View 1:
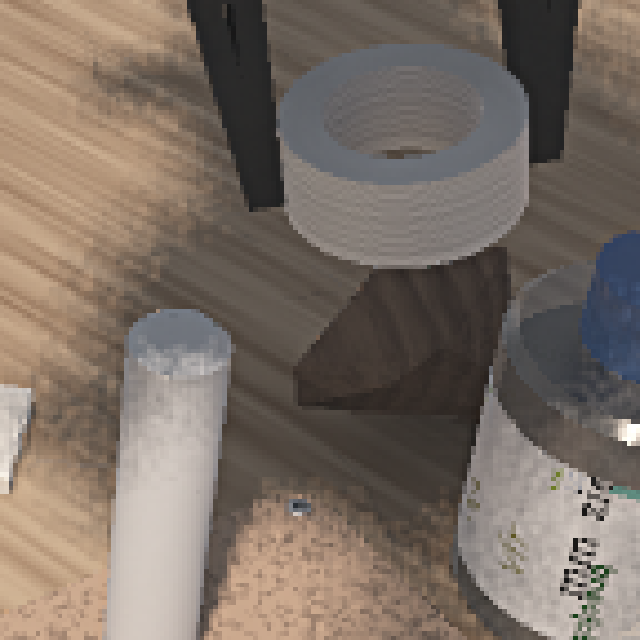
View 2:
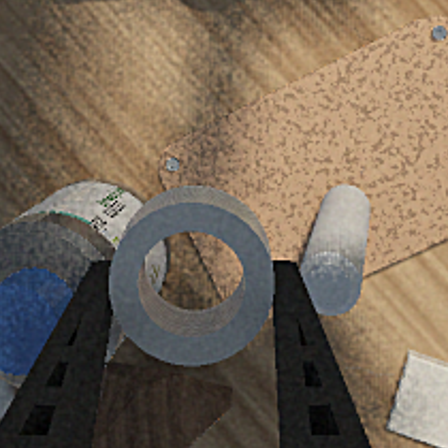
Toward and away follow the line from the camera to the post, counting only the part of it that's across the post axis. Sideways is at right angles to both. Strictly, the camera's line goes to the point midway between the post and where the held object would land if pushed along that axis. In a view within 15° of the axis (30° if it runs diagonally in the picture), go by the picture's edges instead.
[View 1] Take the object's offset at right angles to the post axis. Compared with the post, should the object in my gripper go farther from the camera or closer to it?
It should go farther from the camera.
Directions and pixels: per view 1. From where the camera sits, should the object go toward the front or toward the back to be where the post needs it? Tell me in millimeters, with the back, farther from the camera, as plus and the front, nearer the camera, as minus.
+8.4 mm
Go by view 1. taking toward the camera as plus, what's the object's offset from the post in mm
+8.4 mm
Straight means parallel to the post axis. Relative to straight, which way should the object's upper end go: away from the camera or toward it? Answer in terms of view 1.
Its upper end should go away from the camera.
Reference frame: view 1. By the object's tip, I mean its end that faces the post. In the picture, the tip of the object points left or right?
right
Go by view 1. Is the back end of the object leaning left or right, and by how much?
Left, 10°
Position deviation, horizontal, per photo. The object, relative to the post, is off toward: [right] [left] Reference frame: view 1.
Right
